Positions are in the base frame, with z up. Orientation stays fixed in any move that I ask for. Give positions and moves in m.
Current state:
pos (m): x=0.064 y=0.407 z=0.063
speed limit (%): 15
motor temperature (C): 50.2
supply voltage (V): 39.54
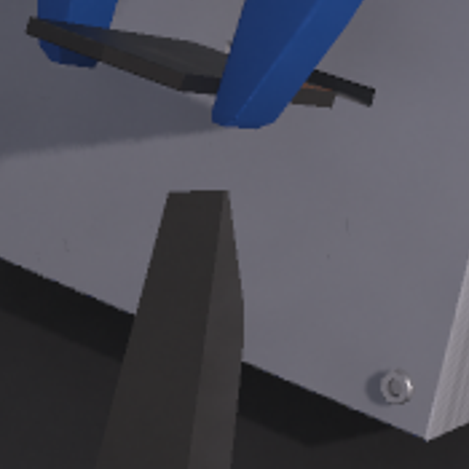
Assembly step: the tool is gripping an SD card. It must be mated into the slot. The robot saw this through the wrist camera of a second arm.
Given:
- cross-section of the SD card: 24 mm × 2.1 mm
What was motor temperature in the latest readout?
50.2 C
